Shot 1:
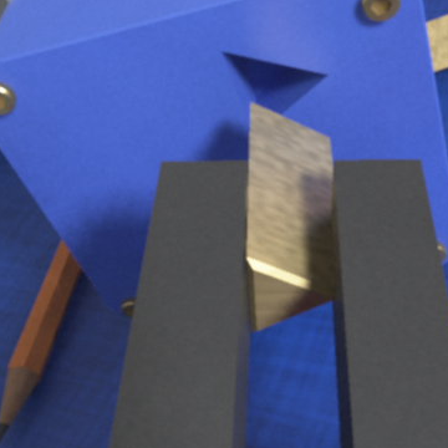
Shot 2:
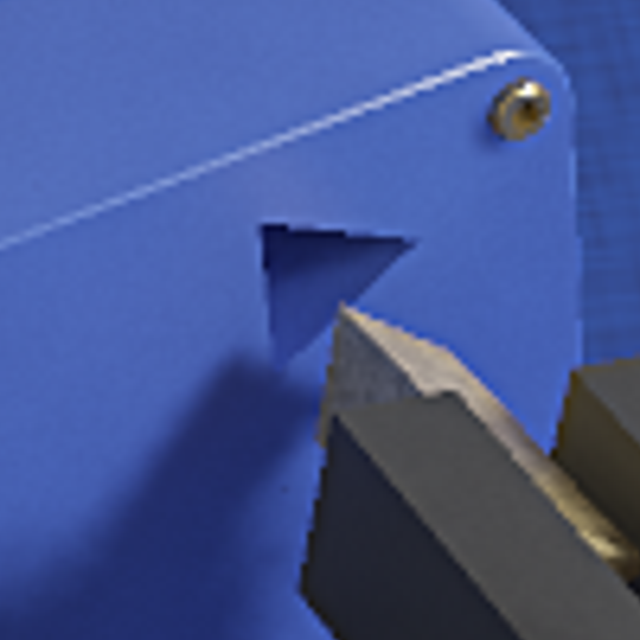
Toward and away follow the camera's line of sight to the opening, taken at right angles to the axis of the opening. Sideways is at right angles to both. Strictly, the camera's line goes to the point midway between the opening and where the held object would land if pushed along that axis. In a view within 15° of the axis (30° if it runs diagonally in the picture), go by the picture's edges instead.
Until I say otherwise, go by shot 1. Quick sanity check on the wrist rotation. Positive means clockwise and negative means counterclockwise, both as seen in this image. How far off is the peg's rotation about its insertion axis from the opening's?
15°
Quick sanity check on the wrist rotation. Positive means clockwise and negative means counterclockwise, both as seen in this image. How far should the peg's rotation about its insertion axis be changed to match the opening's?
-15°
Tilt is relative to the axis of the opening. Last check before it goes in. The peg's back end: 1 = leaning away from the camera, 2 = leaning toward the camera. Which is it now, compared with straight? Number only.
2
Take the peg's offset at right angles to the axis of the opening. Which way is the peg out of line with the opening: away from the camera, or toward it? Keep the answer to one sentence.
It is out of line away from the camera.
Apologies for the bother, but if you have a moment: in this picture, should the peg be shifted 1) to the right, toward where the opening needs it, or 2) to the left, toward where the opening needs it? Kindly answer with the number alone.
2
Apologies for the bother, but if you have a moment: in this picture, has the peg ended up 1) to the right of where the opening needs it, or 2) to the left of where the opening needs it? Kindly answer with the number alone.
1
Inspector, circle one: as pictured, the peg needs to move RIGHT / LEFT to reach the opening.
Left
